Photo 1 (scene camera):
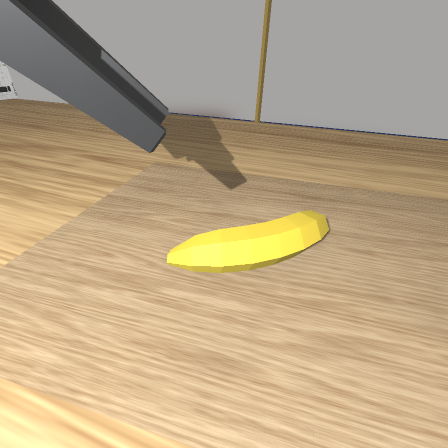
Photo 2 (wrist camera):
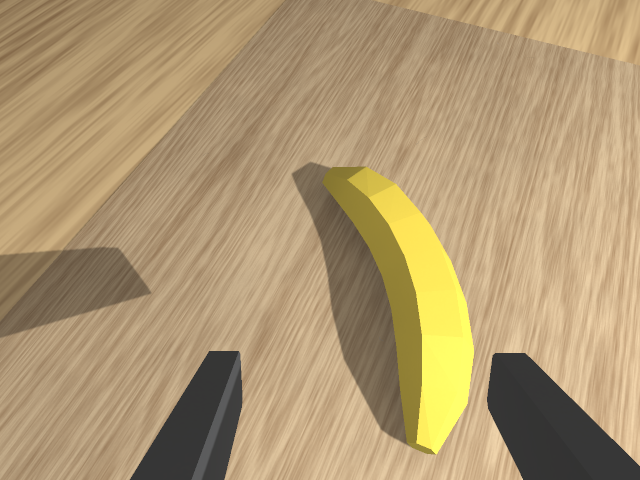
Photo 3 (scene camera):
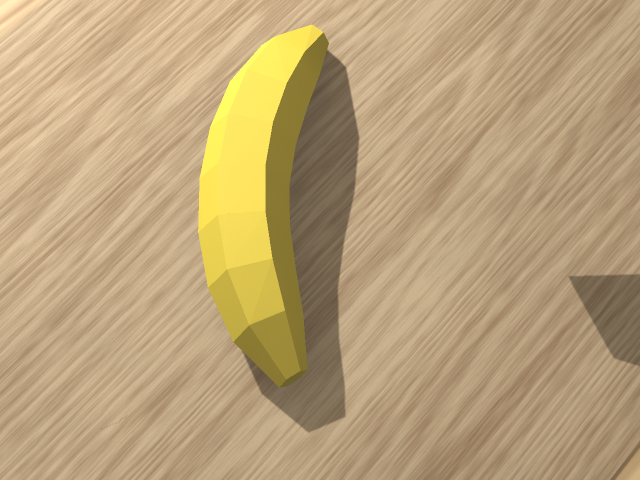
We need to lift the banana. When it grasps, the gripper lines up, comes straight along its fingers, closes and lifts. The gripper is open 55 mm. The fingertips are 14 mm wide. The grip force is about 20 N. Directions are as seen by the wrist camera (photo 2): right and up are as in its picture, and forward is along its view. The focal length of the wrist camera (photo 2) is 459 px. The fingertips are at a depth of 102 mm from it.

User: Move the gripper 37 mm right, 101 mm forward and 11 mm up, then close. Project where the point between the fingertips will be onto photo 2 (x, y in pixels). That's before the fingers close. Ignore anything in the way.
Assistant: (426, 283)

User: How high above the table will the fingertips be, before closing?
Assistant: 9 mm

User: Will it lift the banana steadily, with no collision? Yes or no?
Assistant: Yes
